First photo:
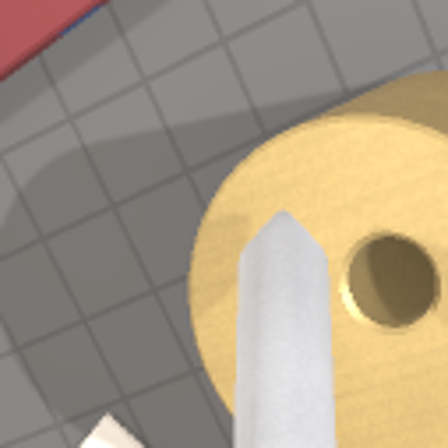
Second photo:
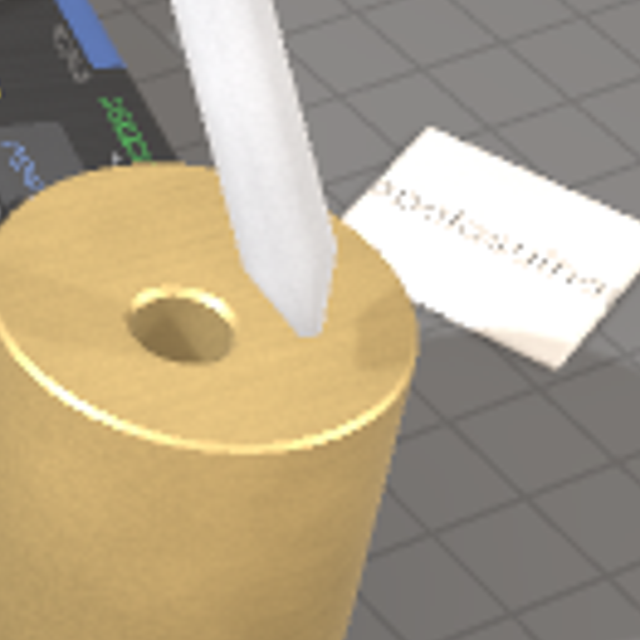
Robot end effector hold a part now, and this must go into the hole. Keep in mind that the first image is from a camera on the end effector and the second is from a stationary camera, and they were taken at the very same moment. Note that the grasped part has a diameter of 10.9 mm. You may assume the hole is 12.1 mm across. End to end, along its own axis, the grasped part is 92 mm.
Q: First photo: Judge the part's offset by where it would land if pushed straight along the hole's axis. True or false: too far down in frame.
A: False

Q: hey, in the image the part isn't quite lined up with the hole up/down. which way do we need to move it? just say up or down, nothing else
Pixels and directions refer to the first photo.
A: down

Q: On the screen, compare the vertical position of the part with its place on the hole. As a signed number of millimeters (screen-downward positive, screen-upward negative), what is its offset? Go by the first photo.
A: -9.2 mm

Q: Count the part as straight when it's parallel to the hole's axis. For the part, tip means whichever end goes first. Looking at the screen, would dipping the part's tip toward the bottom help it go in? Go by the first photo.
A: Yes

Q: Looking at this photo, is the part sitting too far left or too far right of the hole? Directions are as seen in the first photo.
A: It's sitting too far left.

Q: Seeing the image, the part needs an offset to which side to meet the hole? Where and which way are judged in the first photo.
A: The right

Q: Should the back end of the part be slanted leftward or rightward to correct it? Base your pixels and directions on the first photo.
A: It should be slanted leftward.

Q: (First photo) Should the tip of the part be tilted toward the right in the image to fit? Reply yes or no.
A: yes
